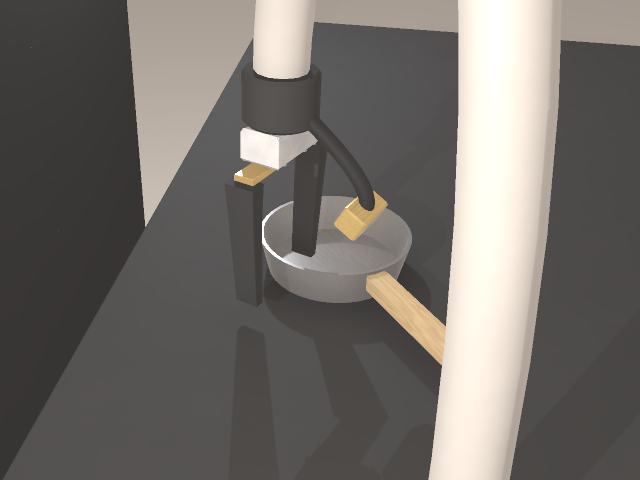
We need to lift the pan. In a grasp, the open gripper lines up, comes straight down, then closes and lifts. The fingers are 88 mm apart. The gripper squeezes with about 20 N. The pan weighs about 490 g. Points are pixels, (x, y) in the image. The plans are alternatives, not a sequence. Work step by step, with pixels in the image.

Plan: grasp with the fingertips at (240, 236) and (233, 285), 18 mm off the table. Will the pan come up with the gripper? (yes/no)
Way in: clear.
Between the pads: nothing. They close 10 mm to the side of it.
Answer: no

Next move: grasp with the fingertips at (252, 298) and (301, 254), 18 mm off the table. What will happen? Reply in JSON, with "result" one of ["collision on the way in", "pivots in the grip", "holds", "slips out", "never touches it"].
Way in: clear.
The fingers overlap it by 20 mm from their tips.
Width at the pads: 16 mm
Once gripped, the pads press on it about 15° from head-on.
Weight: about 490 g
Center of mass: (339, 258), 70 mm horizontally from the middle of where it's gripped
That's more twist than the pads can resist.
Answer: {"result": "pivots in the grip"}
